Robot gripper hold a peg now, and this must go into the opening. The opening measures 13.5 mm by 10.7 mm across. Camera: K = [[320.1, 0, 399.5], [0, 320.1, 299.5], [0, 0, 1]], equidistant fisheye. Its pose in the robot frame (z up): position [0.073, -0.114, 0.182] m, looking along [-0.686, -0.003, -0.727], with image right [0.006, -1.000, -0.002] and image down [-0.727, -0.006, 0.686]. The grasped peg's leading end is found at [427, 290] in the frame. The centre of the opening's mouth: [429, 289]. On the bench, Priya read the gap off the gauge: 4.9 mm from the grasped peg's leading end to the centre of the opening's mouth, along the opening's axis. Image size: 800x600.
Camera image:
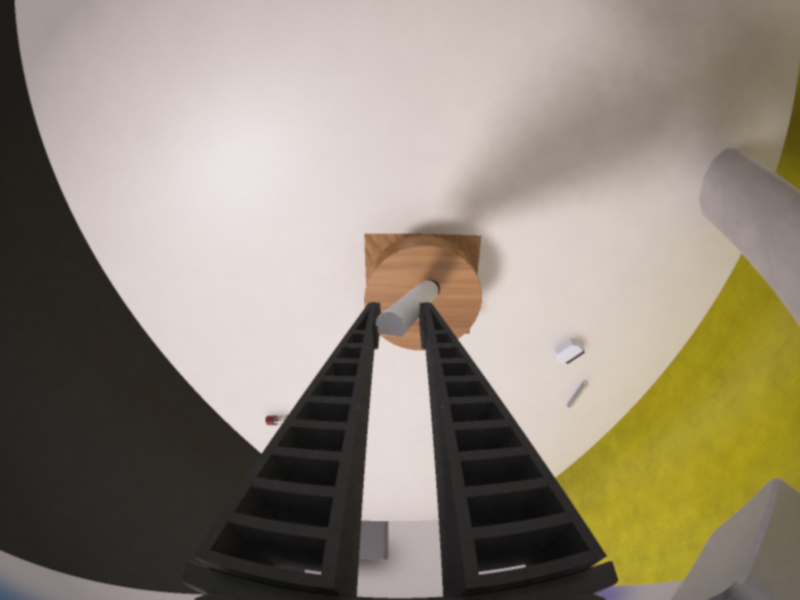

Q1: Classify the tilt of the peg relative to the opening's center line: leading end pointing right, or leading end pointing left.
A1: right

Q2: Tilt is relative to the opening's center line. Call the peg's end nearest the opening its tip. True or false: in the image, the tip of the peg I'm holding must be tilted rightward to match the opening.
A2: False

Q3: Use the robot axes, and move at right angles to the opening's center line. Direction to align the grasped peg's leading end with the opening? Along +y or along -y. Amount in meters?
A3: -y, 0.0018 m

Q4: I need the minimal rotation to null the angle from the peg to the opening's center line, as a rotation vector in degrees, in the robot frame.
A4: [17, -12, -5]

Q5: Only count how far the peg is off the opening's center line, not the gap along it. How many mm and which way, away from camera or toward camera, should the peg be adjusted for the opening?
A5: 1.9 mm away from the camera.

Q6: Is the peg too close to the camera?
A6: Yes.

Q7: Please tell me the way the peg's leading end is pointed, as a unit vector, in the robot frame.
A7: [-0.46, -0.30, -0.84]

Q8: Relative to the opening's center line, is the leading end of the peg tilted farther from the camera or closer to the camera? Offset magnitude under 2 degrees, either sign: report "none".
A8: farther

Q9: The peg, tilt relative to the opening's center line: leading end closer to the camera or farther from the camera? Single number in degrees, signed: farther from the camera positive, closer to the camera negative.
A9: 16.2

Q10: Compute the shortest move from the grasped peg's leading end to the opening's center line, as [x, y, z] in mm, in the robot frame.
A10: [-1.5, -1.8, 0.4]
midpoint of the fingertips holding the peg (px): [399, 311]
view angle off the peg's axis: 17.7 degrees
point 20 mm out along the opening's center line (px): [432, 304]
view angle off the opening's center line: 26.1 degrees
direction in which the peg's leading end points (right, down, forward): [0.30, -0.24, 0.92]
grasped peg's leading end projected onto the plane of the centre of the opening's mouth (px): [427, 287]
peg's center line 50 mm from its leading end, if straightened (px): [435, 335]
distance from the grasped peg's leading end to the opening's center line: 0.0024 m
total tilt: 21.6 degrees
